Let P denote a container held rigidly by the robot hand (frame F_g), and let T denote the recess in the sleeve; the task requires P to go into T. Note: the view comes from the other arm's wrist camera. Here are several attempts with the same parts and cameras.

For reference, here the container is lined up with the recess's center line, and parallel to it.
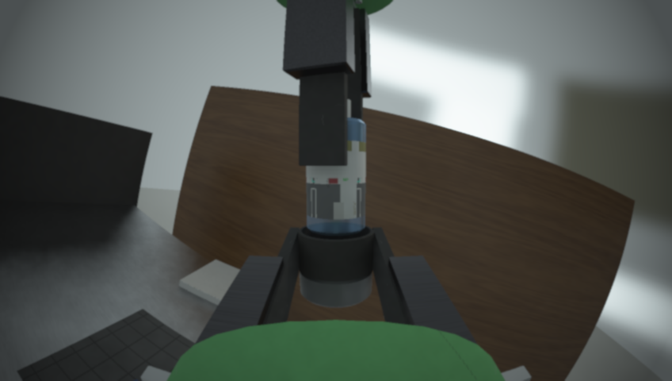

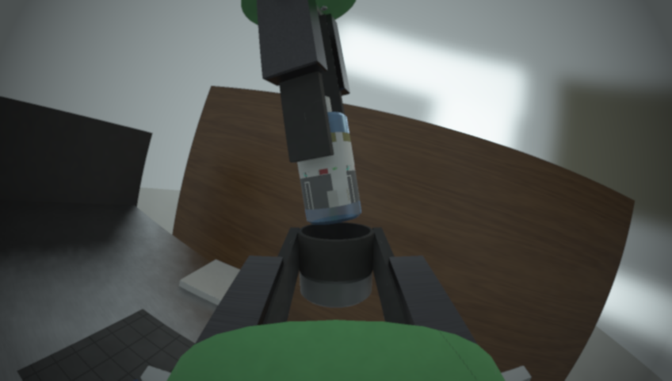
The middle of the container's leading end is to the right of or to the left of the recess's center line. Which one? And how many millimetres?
0.7 mm left

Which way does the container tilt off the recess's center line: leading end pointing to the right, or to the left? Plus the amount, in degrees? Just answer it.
9° right
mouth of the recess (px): (336, 230)

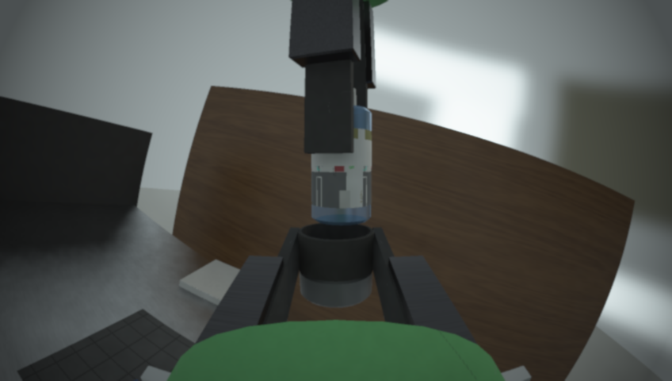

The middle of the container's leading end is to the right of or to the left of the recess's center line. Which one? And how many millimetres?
3.0 mm right

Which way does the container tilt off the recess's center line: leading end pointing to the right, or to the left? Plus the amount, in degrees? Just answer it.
0°
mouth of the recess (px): (336, 230)

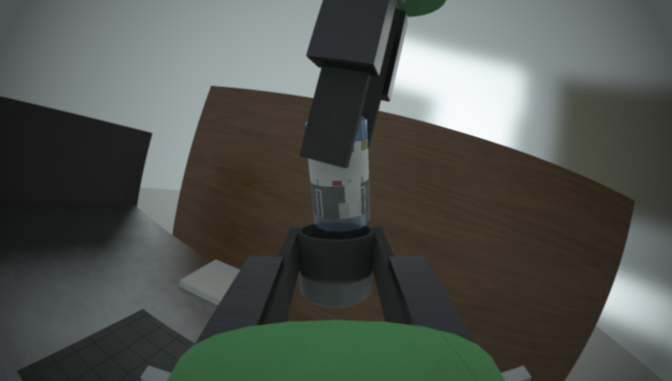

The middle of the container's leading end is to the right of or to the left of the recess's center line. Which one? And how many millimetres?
3.7 mm right

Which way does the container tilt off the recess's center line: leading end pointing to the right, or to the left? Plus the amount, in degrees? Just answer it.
3° right
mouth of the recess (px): (336, 230)

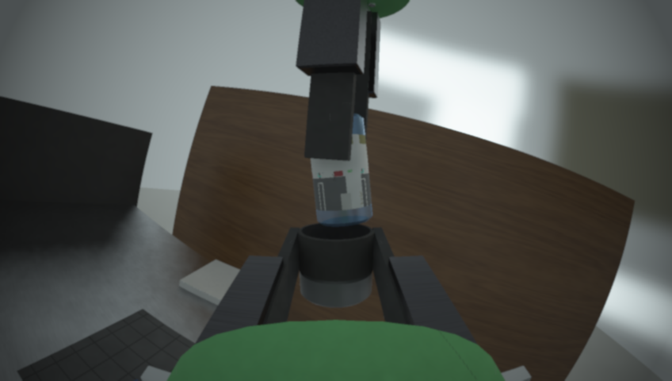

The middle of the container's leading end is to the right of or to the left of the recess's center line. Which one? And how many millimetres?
5.5 mm right

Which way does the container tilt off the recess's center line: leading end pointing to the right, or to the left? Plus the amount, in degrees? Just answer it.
6° right
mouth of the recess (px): (336, 230)

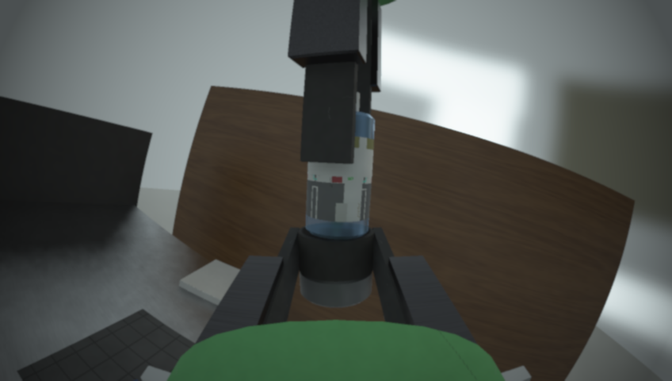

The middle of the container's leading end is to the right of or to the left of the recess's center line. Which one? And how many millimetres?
0.3 mm right

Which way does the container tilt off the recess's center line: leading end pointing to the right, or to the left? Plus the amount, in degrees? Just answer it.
3° left
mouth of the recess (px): (336, 230)

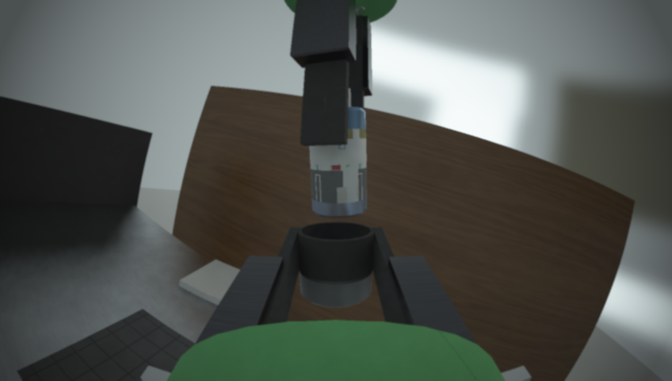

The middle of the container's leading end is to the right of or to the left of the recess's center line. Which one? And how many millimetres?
2.2 mm right

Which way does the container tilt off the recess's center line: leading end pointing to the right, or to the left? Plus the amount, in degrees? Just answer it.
2° right
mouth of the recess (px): (336, 230)

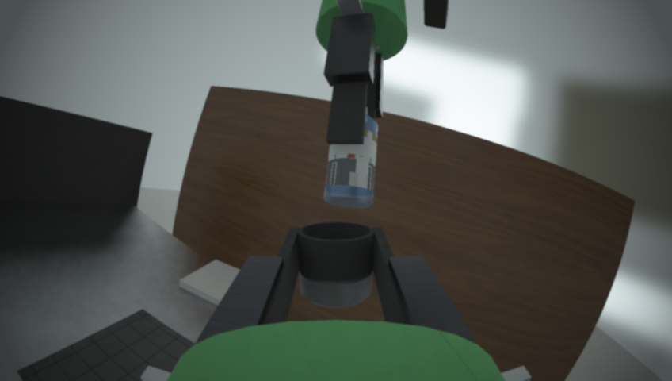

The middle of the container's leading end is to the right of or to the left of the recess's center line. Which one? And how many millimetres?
7.4 mm right

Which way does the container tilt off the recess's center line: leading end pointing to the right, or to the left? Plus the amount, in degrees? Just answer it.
5° left
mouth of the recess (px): (336, 230)
